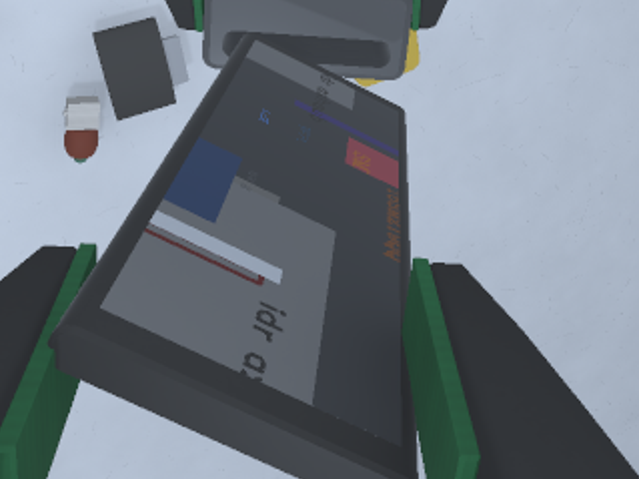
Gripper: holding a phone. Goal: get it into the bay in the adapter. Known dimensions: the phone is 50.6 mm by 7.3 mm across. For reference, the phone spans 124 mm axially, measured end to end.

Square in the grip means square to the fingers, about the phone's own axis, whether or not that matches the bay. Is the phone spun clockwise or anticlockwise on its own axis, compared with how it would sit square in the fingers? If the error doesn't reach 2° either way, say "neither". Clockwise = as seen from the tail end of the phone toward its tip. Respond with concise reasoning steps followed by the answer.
Across its tip, its midline runs from (243, 40) to (400, 119)
Square in the fingers, that would run from (235, 70) to (410, 90)
So it's rolled about 22° clockwise
Answer: Clockwise
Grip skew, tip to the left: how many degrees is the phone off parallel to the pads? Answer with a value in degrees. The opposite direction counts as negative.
-7
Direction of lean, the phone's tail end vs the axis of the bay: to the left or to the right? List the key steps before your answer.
Tip at (323, 80)
50 mm back along its center line: (302, 161)
If it were straight, that would be at (332, 166)
The difference has a component of 29.0 px to the left
At about 4.63 px/mm, that's 29.0 / 4.63 = 6.3 mm
Its tail end leans asin(6.3 / 50) = 7° that way, so its tip points to the right
Answer: Left
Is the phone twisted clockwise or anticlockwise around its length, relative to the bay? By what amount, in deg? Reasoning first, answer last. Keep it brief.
Across its tip, its midline runs from (243, 40) to (400, 119)
Matched to the bay, that would run from (235, 70) to (410, 90)
So it's rolled about 22° clockwise
Answer: 22° clockwise
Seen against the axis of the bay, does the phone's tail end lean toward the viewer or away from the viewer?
Toward
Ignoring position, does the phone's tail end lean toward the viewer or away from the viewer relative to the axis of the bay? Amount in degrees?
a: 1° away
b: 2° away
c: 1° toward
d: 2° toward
d
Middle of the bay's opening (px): (307, 49)
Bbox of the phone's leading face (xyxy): [242, 36, 402, 123]
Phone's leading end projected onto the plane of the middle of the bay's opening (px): (319, 49)
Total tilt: 7°
